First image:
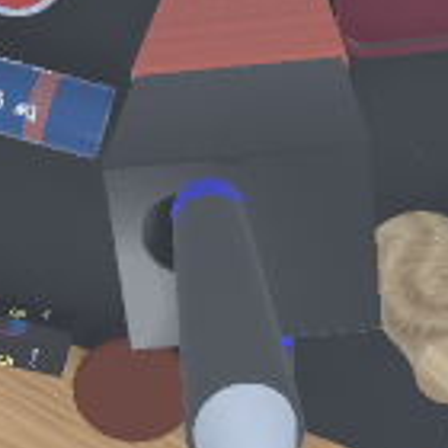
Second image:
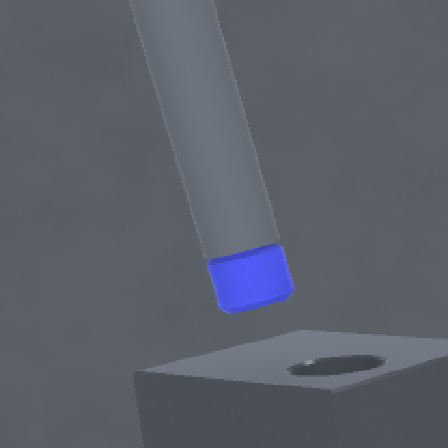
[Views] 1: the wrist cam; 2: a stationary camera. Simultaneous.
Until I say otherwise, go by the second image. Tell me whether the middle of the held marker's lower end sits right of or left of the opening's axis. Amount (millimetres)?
Left, 12 mm
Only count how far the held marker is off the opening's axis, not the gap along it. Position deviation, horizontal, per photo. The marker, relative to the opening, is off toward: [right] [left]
Left
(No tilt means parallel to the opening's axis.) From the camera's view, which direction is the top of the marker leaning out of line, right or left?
Left
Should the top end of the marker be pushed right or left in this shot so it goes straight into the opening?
Right.
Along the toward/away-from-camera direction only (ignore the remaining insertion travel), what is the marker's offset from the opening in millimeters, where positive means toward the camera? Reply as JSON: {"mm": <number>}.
{"mm": 3}
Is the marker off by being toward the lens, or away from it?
Toward the lens, 3 mm.
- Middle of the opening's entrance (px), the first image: (187, 234)
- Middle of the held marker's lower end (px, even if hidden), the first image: (207, 210)
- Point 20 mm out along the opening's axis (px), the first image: (180, 289)
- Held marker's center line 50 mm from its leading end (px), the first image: (231, 349)
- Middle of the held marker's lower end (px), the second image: (258, 304)
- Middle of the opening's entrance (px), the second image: (337, 365)
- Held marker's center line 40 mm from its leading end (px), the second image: (190, 67)
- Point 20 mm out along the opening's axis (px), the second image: (324, 251)
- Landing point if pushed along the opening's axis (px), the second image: (267, 376)
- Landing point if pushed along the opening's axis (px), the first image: (210, 181)
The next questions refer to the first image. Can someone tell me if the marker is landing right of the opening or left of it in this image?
It's landing right of it.
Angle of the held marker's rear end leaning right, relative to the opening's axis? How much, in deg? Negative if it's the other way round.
+5
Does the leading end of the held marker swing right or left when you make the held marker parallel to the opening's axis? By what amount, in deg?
Right, 5°
